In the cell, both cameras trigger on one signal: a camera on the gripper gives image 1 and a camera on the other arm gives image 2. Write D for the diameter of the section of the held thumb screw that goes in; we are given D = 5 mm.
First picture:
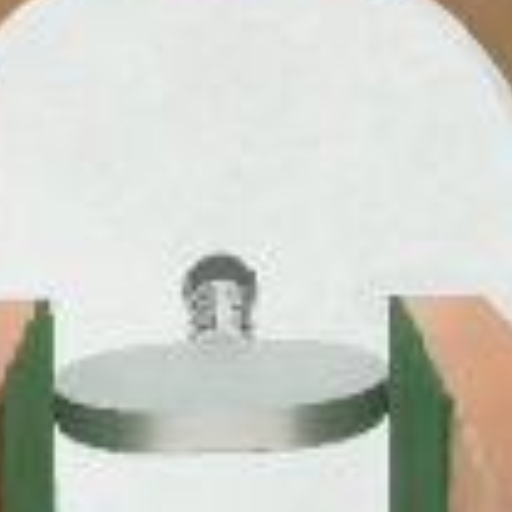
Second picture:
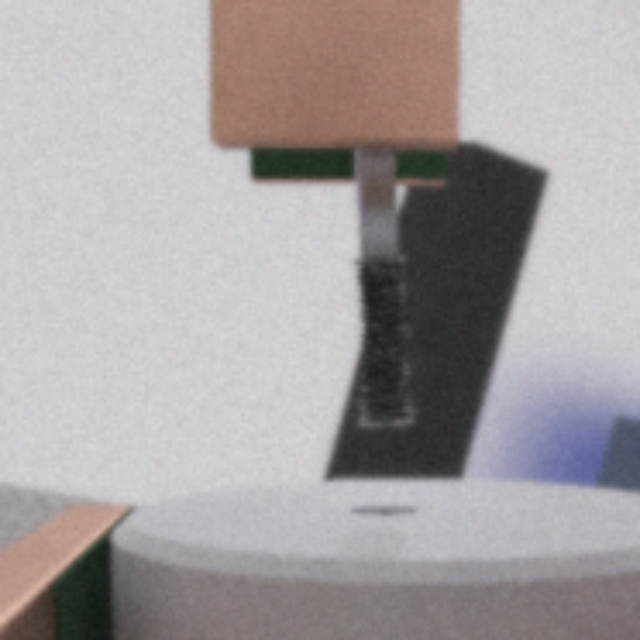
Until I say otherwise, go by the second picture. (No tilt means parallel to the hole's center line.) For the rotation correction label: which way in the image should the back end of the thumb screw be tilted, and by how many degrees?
Right, 3°
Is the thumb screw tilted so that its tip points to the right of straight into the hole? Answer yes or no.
yes
